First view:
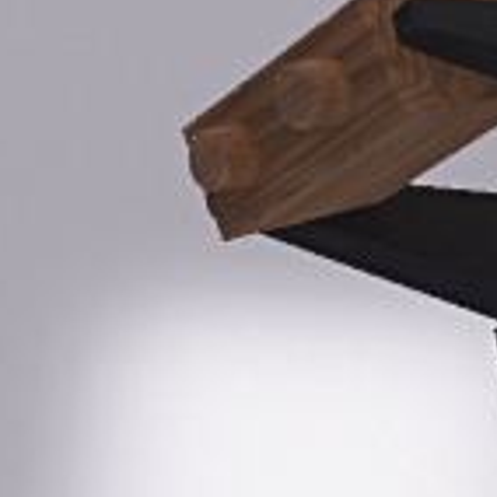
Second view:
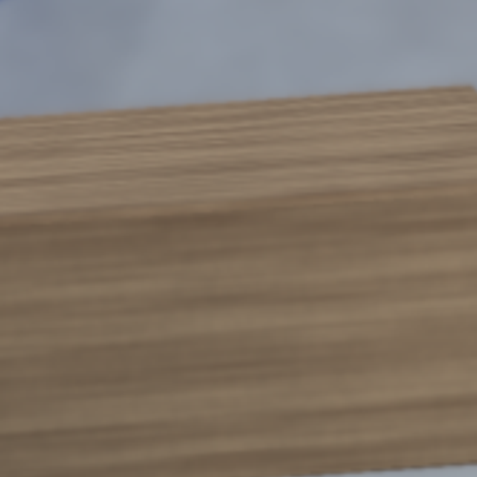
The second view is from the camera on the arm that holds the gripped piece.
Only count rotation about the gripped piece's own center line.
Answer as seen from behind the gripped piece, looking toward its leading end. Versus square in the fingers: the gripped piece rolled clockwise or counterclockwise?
Counterclockwise
